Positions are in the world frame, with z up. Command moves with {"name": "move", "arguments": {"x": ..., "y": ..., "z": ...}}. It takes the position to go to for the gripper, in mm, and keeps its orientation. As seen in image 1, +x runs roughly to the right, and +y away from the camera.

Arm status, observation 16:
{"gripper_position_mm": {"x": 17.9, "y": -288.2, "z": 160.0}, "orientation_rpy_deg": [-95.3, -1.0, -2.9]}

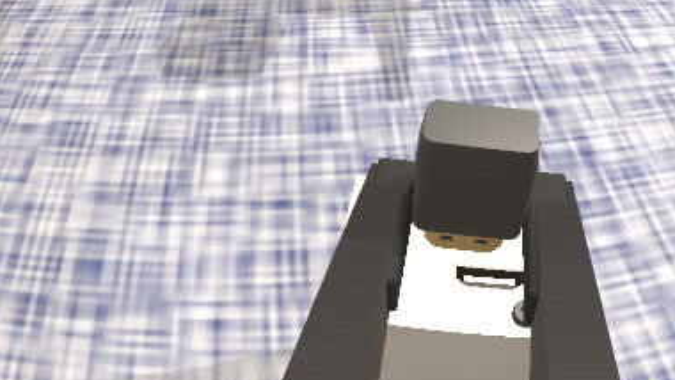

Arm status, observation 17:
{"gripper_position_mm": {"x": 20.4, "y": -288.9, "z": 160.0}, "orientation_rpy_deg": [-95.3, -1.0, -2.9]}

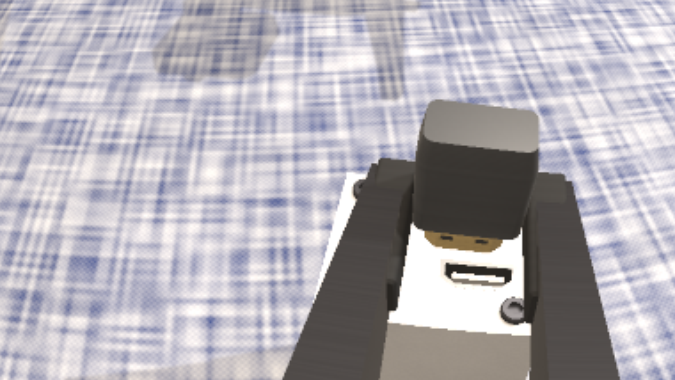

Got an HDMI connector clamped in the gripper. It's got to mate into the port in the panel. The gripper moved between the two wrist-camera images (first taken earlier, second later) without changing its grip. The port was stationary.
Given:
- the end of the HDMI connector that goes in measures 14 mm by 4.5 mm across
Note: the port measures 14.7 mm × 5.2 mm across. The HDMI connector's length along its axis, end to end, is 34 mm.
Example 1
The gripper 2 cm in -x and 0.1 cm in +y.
{"name": "move", "arguments": {"x": 0.4, "y": -287.9, "z": 160.0}}
